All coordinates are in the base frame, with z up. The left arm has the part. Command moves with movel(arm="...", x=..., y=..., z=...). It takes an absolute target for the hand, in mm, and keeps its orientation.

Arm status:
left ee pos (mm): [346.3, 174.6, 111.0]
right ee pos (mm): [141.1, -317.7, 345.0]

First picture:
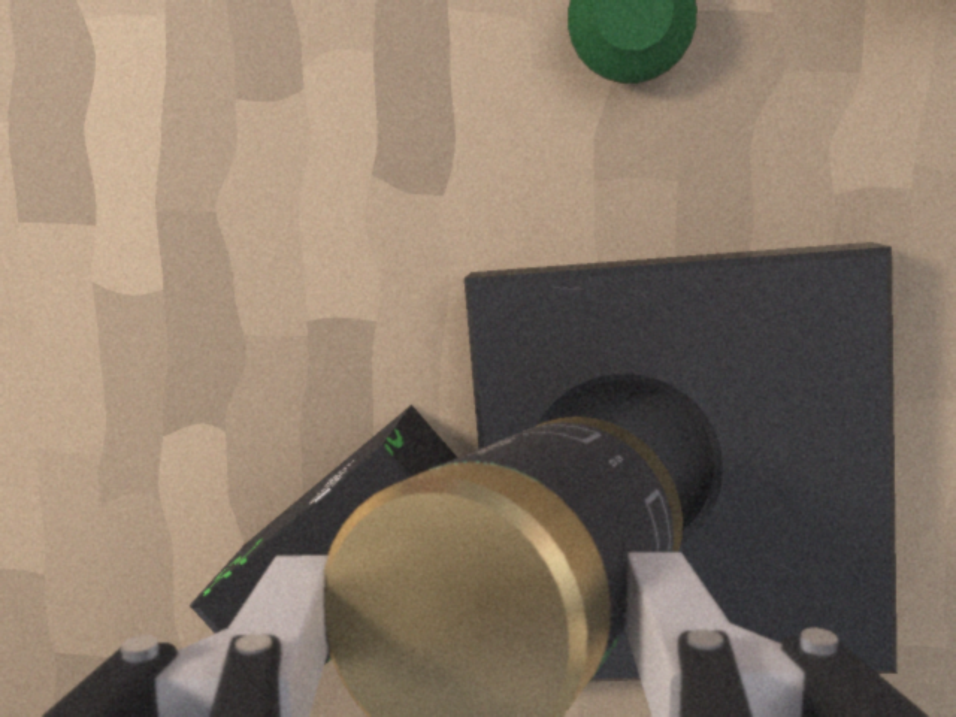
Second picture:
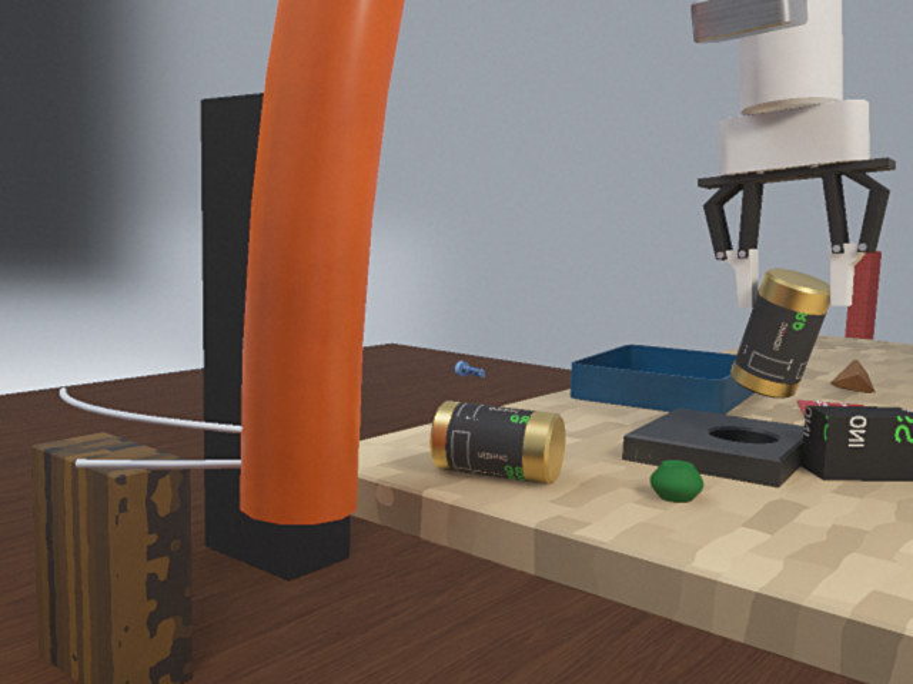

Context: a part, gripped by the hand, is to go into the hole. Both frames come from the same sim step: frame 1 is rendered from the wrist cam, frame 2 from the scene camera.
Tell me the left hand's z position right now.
111.0 mm
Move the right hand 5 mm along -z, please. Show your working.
Now at [141.1, -317.7, 345.0]
Move by [0.0, 0.0, -5.0]
x: 141.1 + 0.0 = 141.1
y: -317.7 + 0.0 = -317.7
z: 345.0 - 5.0 = 340.0
So: movel(arm="right", x=141.1, y=-317.7, z=340.0)
